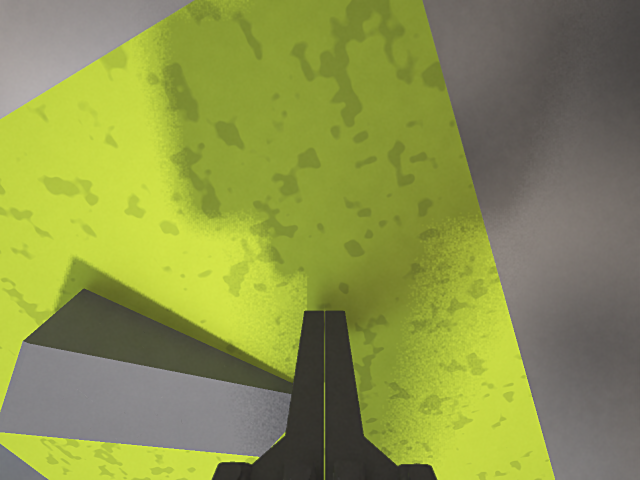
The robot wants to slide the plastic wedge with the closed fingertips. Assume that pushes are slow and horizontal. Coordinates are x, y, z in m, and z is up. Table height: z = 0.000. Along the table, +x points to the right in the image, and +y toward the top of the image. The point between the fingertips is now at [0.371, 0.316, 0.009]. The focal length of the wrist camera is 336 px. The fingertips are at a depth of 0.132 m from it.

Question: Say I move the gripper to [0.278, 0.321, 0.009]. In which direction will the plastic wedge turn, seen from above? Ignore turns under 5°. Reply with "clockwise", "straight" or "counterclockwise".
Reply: counterclockwise
